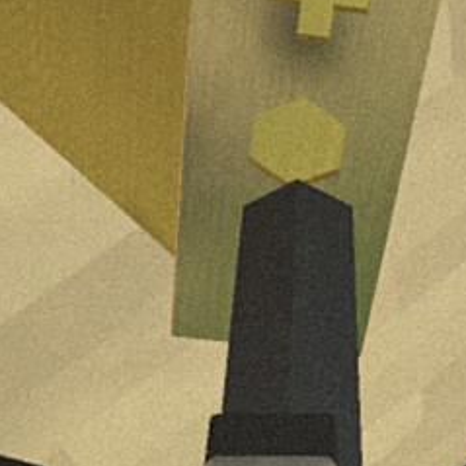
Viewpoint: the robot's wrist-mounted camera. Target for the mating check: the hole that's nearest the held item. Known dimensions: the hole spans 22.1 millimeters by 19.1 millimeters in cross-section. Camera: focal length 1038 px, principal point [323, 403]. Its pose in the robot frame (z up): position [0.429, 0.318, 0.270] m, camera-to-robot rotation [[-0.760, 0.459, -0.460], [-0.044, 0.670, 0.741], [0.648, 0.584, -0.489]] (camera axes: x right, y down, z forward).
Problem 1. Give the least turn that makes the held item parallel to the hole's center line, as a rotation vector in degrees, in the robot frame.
[0, 0, 0]
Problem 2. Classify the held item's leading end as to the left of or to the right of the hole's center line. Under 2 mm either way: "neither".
neither
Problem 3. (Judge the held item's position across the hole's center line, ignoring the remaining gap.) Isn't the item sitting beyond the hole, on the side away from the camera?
No
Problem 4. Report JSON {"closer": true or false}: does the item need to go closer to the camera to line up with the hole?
{"closer": false}
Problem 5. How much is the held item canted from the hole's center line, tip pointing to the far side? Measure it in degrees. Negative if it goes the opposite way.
0
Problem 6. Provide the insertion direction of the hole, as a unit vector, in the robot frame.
[-0.65, 0.09, -0.76]
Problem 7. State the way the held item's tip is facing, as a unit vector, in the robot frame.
[-0.65, 0.09, -0.76]
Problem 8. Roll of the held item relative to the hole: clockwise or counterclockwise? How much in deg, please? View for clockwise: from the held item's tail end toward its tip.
counterclockwise, 8°
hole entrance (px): [297, 145]
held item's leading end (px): [298, 233]
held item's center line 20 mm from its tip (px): [296, 302]
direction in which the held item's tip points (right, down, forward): [0.00, -0.68, 0.73]
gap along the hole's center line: 41.9 mm
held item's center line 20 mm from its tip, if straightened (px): [296, 302]
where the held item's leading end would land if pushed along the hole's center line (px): [301, 118]
